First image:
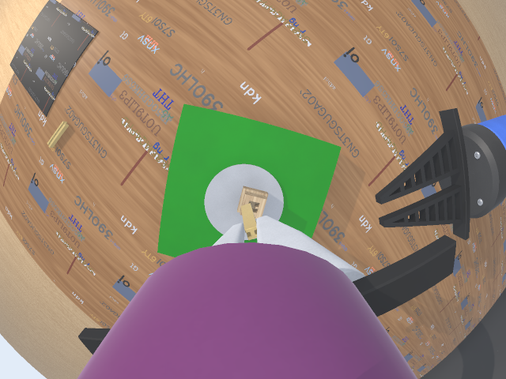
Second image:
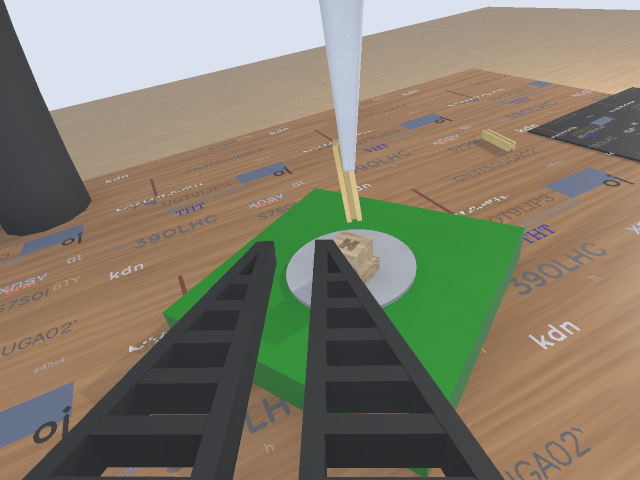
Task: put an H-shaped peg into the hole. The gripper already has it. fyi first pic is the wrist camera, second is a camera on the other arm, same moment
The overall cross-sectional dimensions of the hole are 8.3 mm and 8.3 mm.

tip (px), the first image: (247, 208)
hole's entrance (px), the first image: (253, 207)
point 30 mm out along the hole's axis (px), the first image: (255, 220)
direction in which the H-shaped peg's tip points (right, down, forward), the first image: [-0.11, -0.27, 0.96]
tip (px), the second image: (354, 217)
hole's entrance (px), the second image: (348, 243)
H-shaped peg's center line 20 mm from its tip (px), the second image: (347, 182)
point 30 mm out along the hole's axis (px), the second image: (342, 190)
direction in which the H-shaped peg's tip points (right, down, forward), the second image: [0.20, 0.78, 0.59]
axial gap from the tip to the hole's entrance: 12.1 mm
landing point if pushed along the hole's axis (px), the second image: (356, 238)
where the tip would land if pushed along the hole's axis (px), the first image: (246, 204)
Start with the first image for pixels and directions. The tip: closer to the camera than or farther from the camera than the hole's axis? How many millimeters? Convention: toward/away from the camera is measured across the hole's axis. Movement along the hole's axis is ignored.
closer, 3.3 mm
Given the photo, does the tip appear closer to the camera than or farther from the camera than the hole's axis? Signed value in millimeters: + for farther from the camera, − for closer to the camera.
-3.3
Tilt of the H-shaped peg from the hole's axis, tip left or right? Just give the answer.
left
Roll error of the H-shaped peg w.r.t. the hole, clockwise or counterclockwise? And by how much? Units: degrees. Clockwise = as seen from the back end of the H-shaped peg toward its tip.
counterclockwise, 32.7°
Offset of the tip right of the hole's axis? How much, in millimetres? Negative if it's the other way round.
-4.9
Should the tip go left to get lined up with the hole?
no
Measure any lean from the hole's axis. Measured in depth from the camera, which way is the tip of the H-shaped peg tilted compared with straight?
Toward the camera
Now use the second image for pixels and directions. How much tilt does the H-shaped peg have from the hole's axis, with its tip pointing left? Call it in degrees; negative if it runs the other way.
-3.7
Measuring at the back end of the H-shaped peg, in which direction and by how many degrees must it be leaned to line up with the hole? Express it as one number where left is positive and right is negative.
-3.7°
